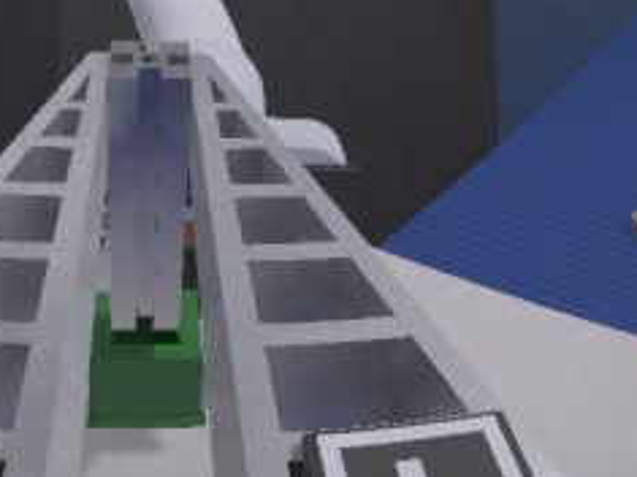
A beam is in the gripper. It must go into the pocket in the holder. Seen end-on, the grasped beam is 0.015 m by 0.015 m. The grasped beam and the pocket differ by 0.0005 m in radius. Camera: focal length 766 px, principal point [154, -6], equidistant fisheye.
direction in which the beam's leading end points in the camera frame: [-0.02, 0.92, 0.38]

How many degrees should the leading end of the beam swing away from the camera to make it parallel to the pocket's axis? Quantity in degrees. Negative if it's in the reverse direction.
-6

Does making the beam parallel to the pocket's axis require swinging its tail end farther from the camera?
yes
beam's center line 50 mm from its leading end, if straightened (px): [146, 111]

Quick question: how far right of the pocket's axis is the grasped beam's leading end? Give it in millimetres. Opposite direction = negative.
0

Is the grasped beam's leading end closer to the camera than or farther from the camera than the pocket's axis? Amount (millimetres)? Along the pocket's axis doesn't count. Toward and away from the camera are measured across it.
closer, 5 mm
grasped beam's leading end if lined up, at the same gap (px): [146, 291]

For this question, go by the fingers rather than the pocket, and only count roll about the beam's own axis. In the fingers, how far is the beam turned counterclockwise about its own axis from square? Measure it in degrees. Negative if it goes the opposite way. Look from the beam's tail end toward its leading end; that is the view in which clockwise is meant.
0

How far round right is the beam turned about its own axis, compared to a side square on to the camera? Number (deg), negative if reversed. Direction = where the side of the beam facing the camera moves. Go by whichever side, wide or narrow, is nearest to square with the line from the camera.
0
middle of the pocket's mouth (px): [146, 322]
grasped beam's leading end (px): [145, 306]
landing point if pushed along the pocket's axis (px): [144, 337]
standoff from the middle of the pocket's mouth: 10 mm
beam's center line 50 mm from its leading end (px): [148, 123]

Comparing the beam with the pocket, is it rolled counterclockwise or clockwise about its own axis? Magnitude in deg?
clockwise, 1°

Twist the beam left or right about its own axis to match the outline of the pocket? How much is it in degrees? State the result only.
right, 1°
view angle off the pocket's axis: 49°
